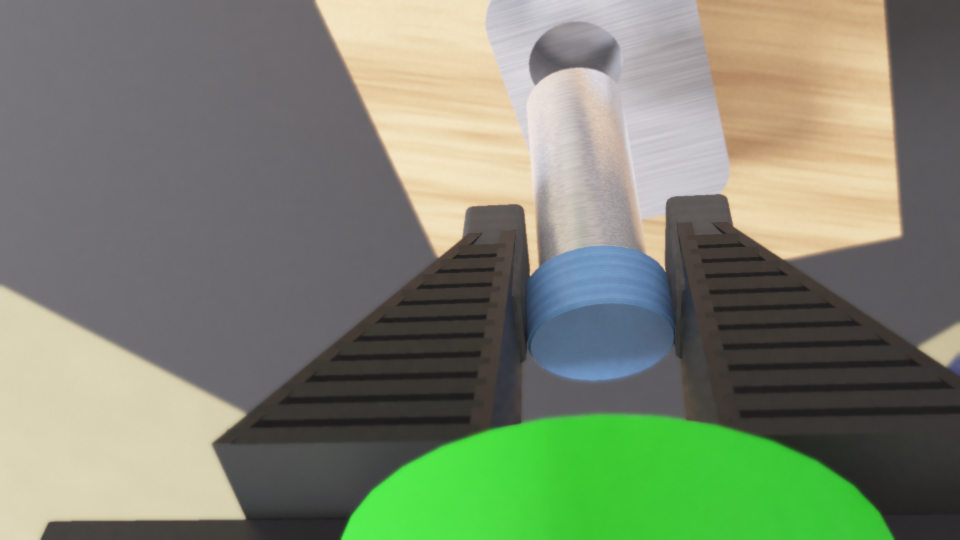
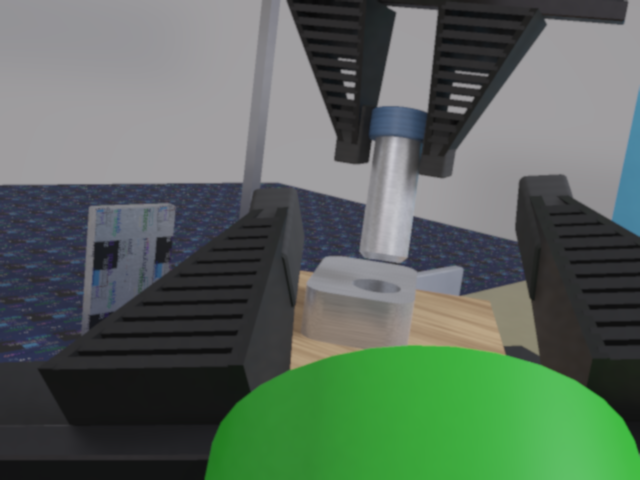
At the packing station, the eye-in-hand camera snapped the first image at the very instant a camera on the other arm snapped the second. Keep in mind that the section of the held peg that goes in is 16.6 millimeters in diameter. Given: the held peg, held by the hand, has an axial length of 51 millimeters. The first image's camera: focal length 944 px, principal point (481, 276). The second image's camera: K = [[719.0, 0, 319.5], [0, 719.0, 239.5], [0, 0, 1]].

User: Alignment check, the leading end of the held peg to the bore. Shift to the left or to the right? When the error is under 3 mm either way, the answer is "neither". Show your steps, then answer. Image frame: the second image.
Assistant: Leading end at (382, 260), bore at (376, 285)
Gap along the axis ≈ 9.1 mm
Pushed straight in, it lands at (378, 285)
Its miss has a component of 2.4 px to the right
Scale that way ≈ 2.89 px/mm
Offset = 2.4 / 2.89 = 0.8 mm
Answer: neither
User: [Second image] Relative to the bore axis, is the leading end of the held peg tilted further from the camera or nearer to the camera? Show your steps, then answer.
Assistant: If it were straight, the held peg would be seen about 78° from end-on
It's seen about 91° from end-on
Its back end leans 91 - 78 = 13° further from the camera, so its leading end points nearer to the camera
Answer: Nearer
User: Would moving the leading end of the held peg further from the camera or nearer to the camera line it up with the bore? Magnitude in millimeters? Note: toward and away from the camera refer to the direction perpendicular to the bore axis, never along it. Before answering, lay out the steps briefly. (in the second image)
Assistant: The second image: leading end at (382, 260), bore at (376, 285)
The first image: leading end at (573, 96), bore at (575, 65)
Let g be the gap along the axis, d the offset away from the second image's camera, and s the offset to the right in the second image
s ≈ 0.8 mm
In the second image it looks 9.1 mm out along the axis: 0.97 g + 0.25 d = 9.1
In the first image it looks 5.4 mm out along the axis: 0.48 g + 0.84 d + 0.25 s = 5.4
Solving: g = 9.1 mm, d = 1.0 mm
Answer: Nearer, 1.0 mm
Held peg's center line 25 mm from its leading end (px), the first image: (585, 204)
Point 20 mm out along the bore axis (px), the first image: (576, 124)
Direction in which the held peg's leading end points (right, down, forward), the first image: [-0.02, -0.80, 0.60]
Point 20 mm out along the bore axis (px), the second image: (384, 229)
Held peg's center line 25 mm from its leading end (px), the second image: (392, 188)
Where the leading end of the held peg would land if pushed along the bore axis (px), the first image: (573, 71)
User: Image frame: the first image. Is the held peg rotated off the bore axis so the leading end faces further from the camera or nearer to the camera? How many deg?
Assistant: Nearer, 12°
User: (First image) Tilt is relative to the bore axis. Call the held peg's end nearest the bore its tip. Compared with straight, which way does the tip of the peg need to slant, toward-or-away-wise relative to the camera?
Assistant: Away from the camera
